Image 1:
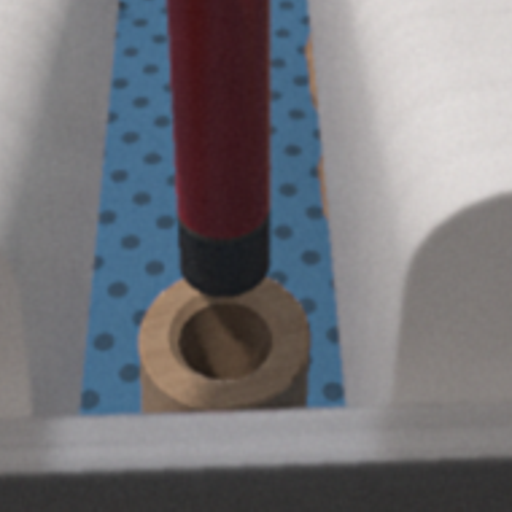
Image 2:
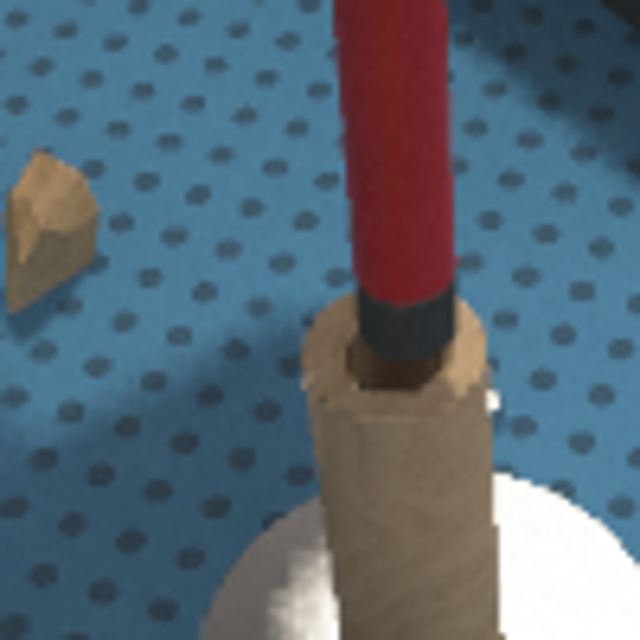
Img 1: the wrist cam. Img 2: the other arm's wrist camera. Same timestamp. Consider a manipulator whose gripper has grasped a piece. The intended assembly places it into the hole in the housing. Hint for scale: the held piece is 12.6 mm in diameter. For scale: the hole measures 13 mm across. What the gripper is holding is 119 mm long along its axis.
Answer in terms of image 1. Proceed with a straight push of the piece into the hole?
Not yet. Move the piece 4.3 mm toward the viewer. Then slide it straight in.
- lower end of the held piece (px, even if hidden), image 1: (225, 266)
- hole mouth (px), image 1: (225, 333)
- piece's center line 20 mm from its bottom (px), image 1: (222, 156)
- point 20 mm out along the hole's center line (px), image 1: (226, 228)
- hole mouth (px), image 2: (394, 348)
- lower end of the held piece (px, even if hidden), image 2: (408, 328)
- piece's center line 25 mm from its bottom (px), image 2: (400, 190)
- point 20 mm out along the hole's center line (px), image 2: (383, 244)
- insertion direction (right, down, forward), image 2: [0.02, 0.68, 0.73]
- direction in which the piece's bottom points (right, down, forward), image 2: [0.00, 0.69, 0.73]
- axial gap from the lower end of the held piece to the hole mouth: 8.3 mm
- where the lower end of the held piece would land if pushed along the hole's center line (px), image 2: (412, 370)
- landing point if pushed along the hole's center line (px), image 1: (225, 308)

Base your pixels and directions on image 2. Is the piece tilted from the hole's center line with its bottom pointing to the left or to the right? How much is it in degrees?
1.2 degrees left
